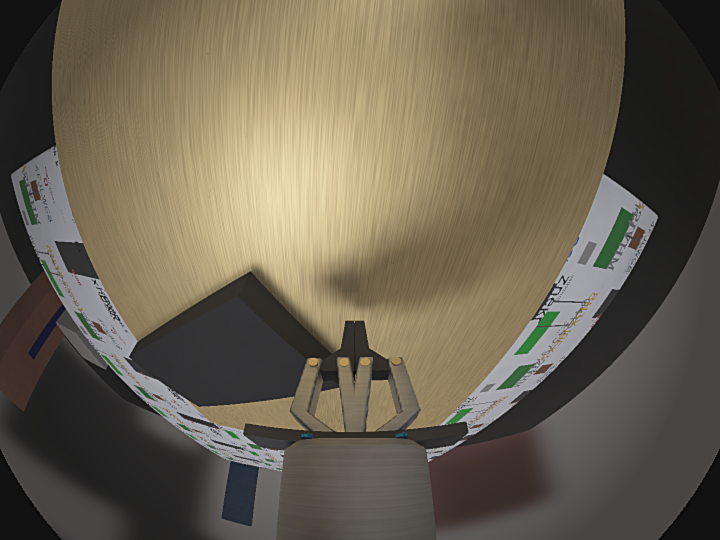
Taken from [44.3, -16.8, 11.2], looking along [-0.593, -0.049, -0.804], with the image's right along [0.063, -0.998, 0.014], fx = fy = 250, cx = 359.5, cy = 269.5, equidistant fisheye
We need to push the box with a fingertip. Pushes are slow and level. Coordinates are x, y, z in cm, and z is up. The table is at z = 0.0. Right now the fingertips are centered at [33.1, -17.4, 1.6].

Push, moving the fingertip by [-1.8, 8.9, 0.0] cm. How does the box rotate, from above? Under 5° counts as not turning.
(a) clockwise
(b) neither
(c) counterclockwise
c

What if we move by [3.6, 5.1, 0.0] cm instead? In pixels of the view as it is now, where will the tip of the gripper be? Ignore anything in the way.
[258, 274]

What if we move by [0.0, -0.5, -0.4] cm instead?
[363, 321]

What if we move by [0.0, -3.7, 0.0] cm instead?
[416, 327]

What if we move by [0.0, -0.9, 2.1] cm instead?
[372, 356]
